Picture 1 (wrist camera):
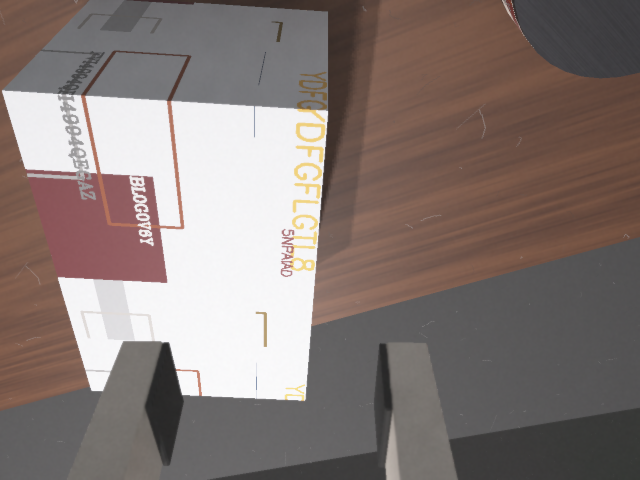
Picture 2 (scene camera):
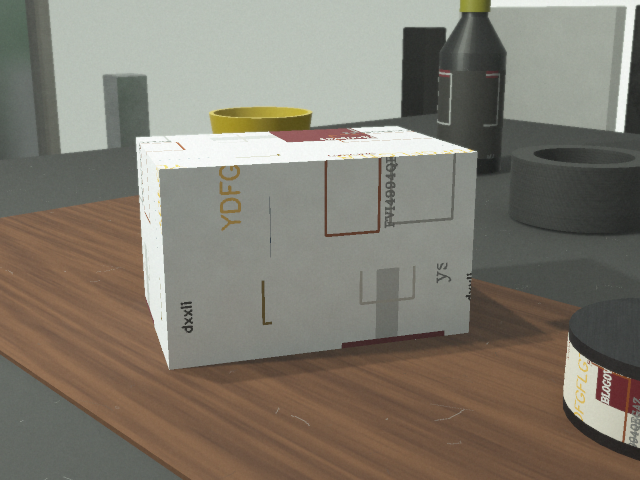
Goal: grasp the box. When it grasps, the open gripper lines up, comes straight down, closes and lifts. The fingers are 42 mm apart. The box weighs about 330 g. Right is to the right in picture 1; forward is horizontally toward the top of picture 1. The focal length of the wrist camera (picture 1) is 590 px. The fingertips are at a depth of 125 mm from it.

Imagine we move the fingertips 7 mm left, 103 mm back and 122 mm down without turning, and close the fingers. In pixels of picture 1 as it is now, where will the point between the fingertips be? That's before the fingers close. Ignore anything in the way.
[289, 302]

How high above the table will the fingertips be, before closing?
56 mm

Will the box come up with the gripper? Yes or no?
No
